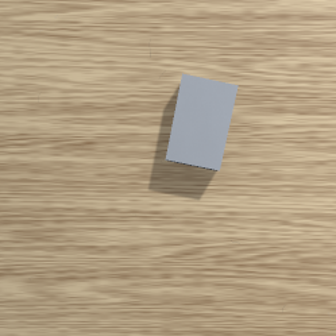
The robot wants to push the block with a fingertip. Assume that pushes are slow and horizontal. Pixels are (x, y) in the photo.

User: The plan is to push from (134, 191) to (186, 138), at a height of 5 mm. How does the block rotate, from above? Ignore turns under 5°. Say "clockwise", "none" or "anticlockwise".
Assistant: none
